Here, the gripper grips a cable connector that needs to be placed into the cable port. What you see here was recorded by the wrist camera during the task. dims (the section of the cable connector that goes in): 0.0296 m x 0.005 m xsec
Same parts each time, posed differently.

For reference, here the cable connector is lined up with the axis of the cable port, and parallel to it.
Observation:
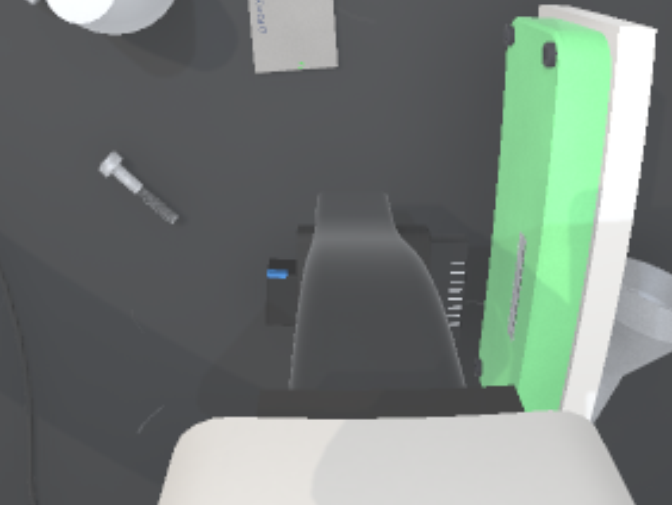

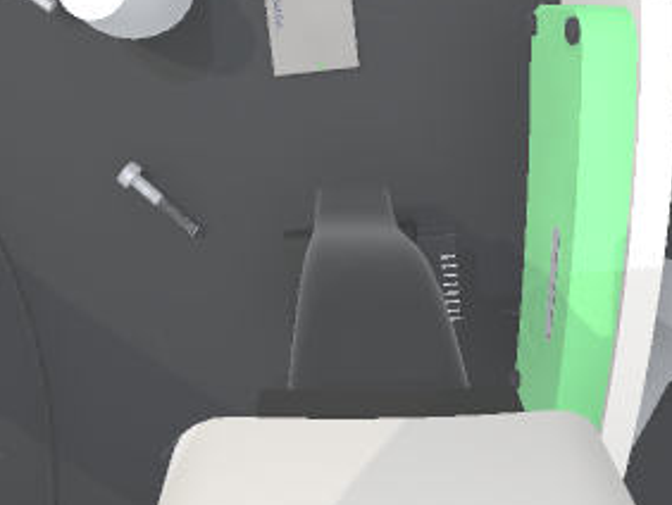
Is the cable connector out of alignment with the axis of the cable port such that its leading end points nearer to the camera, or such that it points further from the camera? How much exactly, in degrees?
Nearer, 8.7°

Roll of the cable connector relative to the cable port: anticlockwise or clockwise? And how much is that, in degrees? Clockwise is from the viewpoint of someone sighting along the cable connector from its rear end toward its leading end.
Clockwise, 4.1°

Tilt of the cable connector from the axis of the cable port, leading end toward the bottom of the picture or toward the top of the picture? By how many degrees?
Up, 2.7°

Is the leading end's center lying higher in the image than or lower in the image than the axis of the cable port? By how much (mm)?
Higher, 1.8 mm
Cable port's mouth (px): (552, 285)
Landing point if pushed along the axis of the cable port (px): (547, 278)

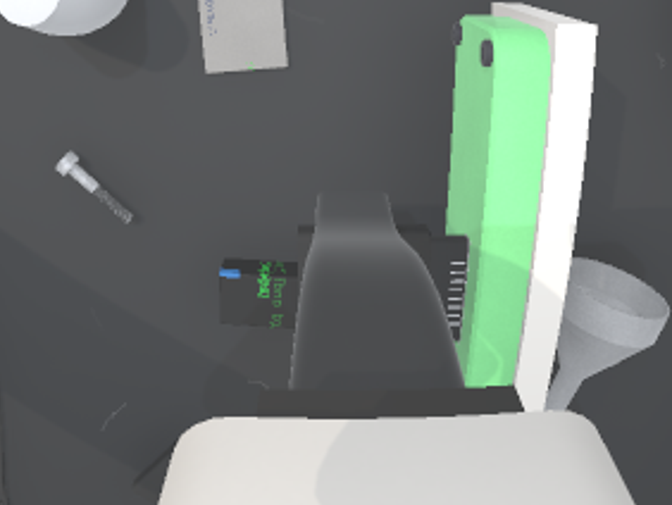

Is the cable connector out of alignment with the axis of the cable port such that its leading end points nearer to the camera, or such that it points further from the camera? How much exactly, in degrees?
Further, 0.2°

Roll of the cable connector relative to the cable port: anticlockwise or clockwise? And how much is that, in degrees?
Anticlockwise, 0.7°

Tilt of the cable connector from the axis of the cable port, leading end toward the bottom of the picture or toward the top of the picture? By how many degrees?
Up, 0.1°

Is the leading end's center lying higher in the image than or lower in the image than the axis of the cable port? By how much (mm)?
Higher, 0.1 mm
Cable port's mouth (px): (463, 290)
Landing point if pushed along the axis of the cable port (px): (463, 289)

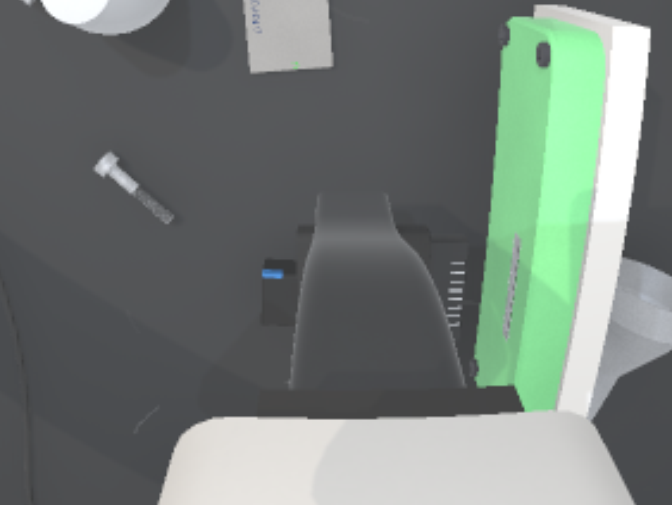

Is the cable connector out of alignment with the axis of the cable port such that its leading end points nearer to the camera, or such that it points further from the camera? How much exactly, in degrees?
Nearer, 0.1°

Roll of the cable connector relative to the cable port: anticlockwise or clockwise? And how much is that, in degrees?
0.0°

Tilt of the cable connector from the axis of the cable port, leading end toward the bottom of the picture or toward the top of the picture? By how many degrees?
Down, 0.1°

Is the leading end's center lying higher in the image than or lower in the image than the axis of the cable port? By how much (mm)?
0.0 mm
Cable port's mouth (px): (511, 288)
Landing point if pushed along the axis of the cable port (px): (511, 288)

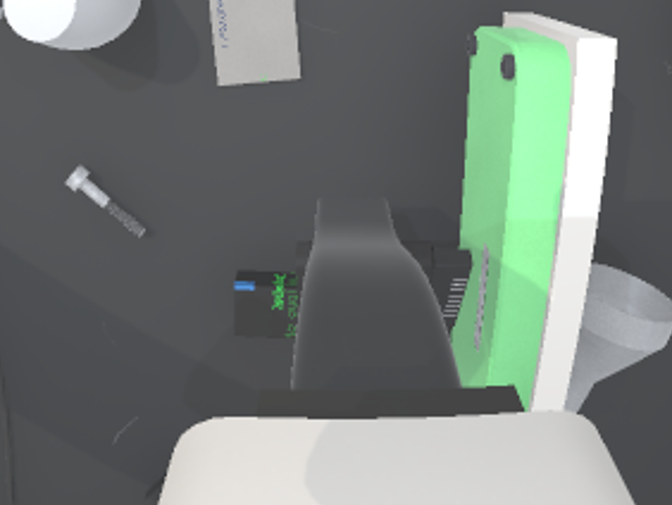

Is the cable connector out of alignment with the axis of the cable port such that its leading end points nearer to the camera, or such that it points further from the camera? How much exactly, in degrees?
Nearer, 1.1°

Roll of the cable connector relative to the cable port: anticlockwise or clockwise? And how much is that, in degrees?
Clockwise, 27.9°

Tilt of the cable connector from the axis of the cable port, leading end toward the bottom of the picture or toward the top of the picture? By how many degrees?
Down, 1.0°

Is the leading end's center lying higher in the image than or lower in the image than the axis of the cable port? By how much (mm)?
Higher, 2.7 mm
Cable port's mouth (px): (481, 299)
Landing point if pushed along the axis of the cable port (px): (482, 289)

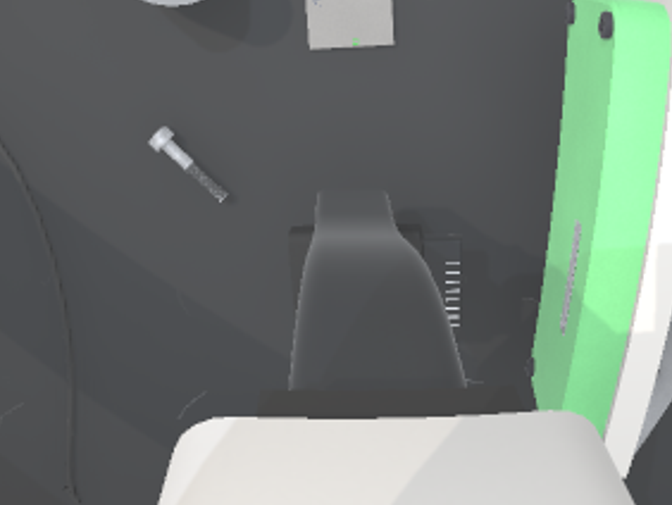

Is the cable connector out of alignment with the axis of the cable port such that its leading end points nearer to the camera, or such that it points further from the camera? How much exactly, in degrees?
Nearer, 1.7°

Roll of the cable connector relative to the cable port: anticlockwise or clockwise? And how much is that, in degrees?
Clockwise, 0.9°

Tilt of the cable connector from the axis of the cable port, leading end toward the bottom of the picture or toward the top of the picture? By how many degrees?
Up, 3.2°

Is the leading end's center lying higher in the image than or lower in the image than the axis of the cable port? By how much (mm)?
Lower, 3.5 mm
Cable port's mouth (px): (570, 279)
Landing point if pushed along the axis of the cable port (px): (564, 292)

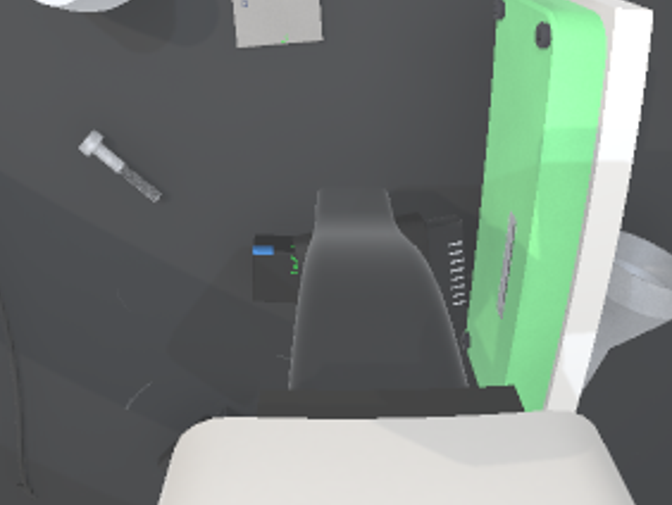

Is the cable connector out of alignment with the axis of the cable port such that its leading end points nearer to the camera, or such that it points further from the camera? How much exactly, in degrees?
Further, 2.8°

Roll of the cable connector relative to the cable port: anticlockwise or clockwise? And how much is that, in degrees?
Anticlockwise, 3.8°

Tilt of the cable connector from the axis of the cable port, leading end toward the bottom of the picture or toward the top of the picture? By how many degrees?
Up, 10.2°

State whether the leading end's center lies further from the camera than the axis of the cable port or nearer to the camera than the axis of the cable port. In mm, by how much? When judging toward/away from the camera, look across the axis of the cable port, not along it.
Further, 3.5 mm

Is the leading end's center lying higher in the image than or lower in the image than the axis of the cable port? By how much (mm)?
Higher, 0.2 mm
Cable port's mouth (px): (506, 267)
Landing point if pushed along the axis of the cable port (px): (502, 266)

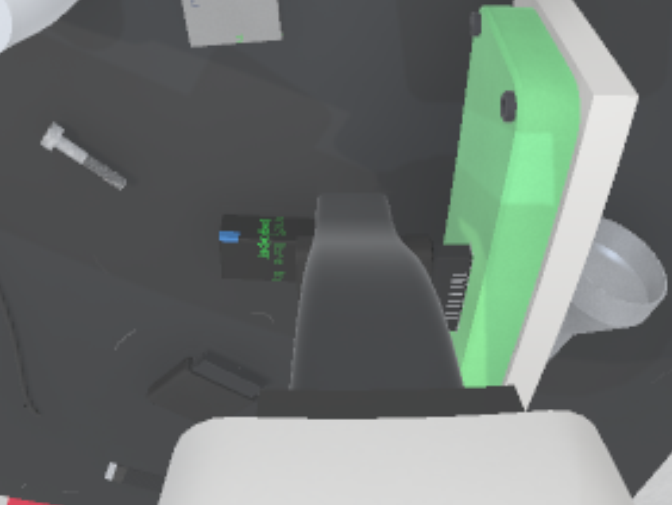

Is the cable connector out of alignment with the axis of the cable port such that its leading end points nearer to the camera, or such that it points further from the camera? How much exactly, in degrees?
Further, 0.1°

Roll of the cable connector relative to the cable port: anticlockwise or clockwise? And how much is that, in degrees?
0.0°

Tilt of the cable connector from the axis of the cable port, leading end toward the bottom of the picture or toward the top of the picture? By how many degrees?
Down, 0.1°

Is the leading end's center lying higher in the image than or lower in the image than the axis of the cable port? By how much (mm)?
Higher, 0.1 mm
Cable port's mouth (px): (463, 290)
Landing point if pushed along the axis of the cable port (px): (463, 289)
